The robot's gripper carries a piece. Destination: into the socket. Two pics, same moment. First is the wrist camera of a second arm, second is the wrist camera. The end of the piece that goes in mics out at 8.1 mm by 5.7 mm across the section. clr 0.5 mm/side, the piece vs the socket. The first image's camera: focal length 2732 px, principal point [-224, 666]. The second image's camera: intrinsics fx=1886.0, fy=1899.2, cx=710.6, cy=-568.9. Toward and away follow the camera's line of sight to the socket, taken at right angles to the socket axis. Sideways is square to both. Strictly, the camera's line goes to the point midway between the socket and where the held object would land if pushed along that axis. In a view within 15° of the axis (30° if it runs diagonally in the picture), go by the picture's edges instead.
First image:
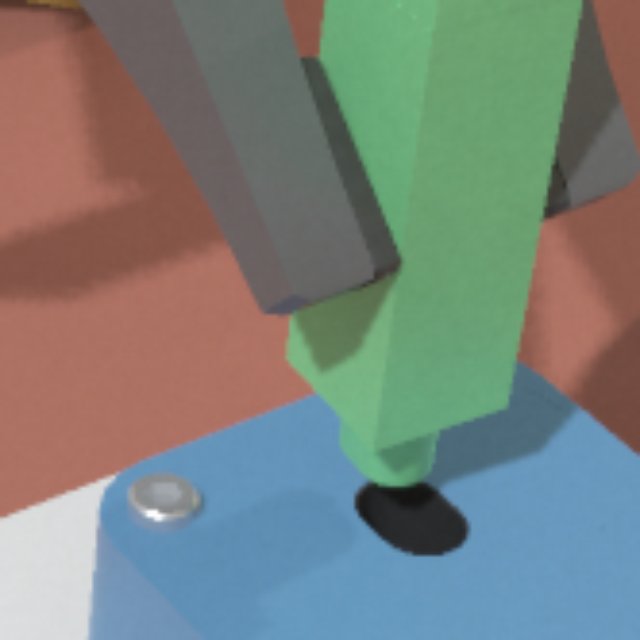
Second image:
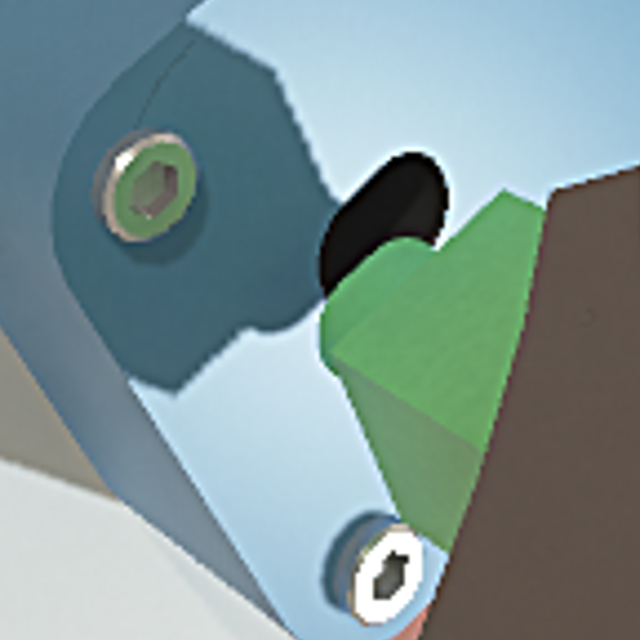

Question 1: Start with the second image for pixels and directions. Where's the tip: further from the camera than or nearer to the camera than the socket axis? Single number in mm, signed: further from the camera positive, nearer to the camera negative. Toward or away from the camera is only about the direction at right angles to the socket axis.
-1

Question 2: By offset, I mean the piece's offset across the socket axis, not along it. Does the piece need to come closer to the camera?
No.

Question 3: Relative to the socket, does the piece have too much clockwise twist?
Yes.

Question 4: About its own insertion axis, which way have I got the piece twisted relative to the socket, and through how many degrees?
Clockwise, through 5 degrees.

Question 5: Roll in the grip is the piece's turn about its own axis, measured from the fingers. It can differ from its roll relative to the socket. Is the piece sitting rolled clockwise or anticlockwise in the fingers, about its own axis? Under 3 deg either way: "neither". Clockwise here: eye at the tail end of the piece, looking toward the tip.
Clockwise
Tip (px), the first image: [384, 454]
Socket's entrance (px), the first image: [411, 515]
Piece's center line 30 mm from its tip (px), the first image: [433, 122]
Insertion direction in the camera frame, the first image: [0.02, 0.71, 0.71]
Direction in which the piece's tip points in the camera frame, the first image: [0.05, 0.71, 0.70]
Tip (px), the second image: [374, 304]
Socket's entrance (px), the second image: [385, 231]
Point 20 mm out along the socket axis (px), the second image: [622, 349]
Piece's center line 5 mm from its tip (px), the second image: [429, 337]
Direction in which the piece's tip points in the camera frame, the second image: [-0.72, -0.03, 0.70]
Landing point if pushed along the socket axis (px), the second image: [338, 284]
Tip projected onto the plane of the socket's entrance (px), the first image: [378, 487]

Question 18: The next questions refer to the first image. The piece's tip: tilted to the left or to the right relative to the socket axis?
Right
